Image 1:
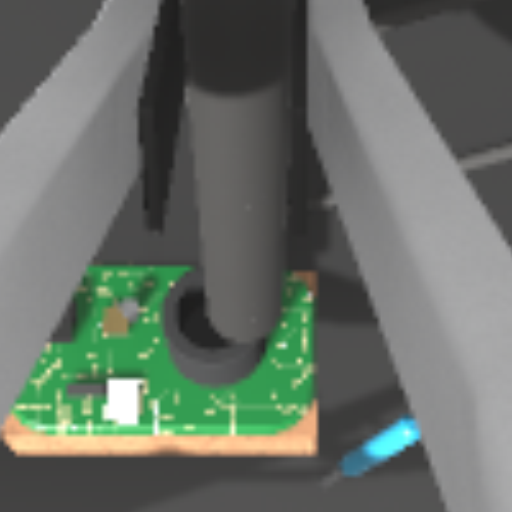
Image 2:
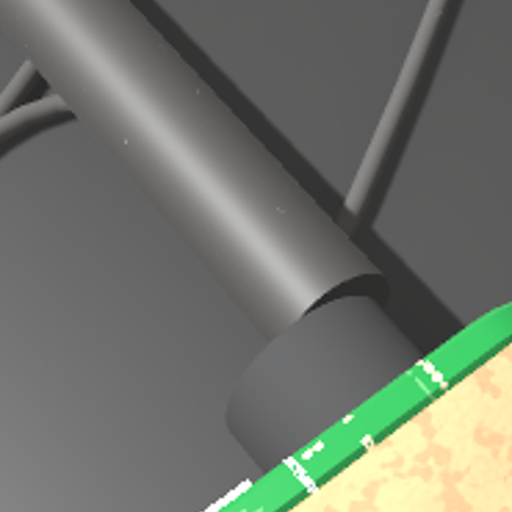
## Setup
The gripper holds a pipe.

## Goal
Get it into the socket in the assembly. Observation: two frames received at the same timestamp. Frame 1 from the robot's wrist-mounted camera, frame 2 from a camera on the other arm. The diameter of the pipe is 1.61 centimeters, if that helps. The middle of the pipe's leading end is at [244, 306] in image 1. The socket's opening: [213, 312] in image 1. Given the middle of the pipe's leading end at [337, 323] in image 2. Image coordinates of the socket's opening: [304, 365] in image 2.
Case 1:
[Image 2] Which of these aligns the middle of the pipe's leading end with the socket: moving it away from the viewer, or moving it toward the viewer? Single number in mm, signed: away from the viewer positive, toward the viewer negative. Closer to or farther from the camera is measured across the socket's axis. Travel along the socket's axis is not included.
-2.4
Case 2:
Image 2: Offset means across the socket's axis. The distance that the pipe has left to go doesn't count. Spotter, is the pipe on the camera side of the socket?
No
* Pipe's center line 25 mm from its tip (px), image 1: [243, 258]
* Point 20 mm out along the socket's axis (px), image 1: [208, 278]
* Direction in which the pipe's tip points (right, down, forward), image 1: [-0.03, 0.55, 0.83]
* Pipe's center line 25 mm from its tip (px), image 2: [225, 195]
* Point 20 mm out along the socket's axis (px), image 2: [209, 256]
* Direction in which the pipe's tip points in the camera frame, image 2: [0.65, 0.61, -0.45]
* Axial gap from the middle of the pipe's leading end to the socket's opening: 2.4 mm
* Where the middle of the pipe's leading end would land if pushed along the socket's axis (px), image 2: [349, 336]
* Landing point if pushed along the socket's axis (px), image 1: [245, 310]
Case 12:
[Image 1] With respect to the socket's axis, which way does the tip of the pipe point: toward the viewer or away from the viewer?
Toward
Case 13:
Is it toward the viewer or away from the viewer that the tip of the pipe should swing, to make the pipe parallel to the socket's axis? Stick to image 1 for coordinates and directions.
Away
